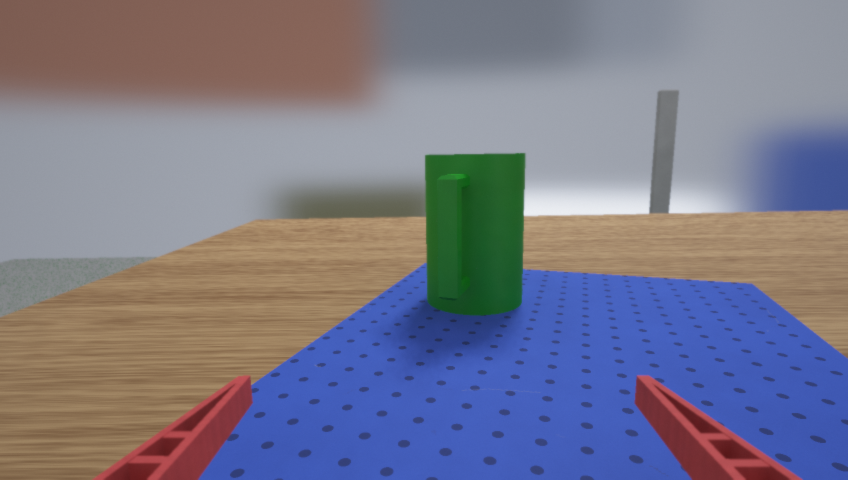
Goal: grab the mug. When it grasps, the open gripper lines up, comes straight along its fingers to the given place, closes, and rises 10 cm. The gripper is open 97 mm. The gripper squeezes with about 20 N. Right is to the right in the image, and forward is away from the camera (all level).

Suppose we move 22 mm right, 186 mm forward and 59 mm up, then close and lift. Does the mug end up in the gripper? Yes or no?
No
